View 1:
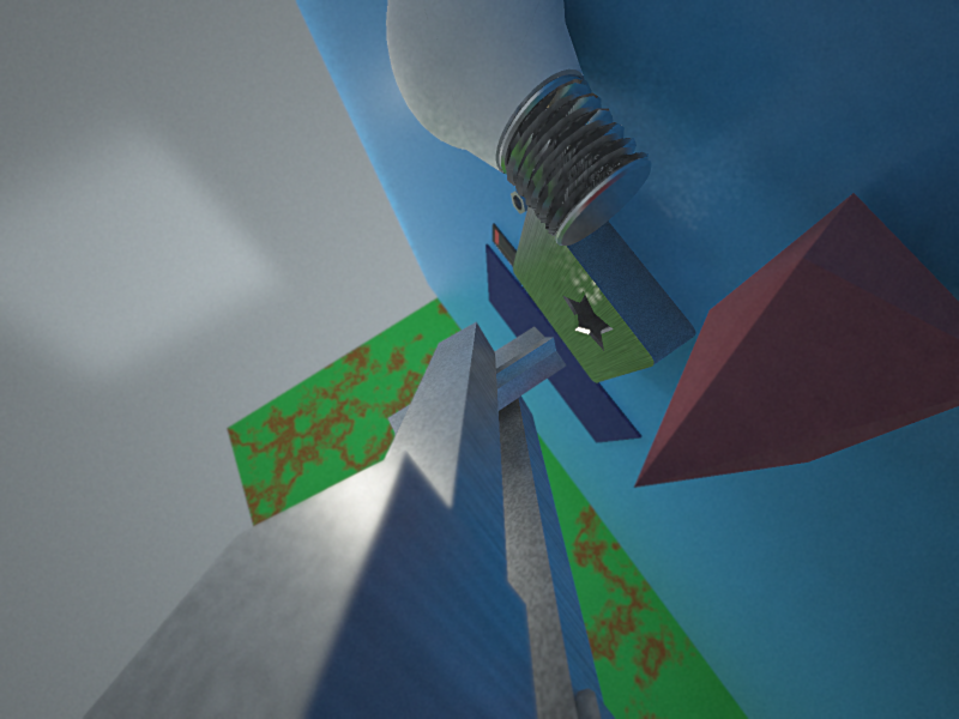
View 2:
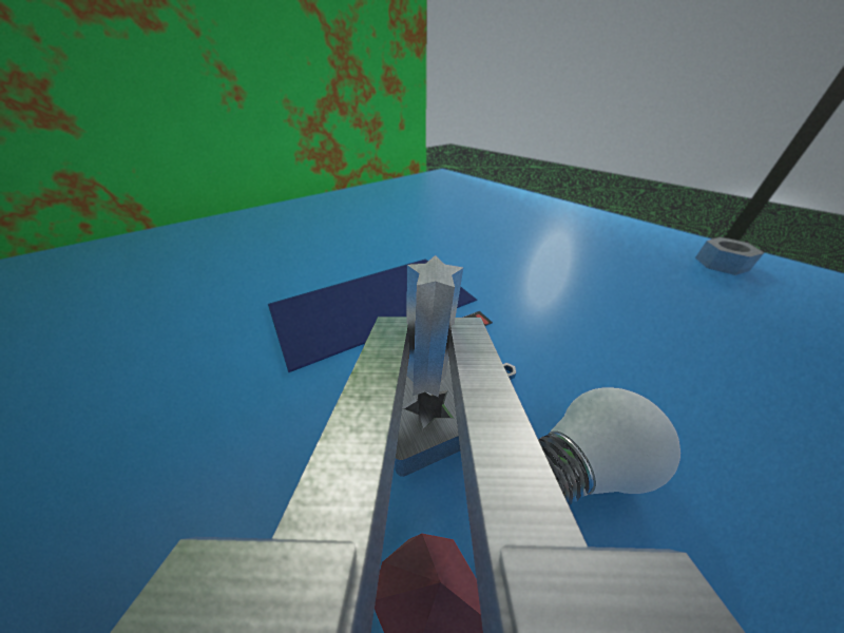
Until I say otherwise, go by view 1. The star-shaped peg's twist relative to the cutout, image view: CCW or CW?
CW

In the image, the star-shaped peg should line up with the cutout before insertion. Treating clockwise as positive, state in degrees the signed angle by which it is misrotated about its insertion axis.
+25°

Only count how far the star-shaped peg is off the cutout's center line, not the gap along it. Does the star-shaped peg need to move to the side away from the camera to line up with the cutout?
No

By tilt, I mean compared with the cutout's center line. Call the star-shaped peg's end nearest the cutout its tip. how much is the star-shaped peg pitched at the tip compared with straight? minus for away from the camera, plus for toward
-4°

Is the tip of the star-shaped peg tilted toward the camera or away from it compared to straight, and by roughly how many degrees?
Away from the camera, 4°

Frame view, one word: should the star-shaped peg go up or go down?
up

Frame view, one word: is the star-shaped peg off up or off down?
down

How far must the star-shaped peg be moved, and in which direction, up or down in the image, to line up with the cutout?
1 mm up
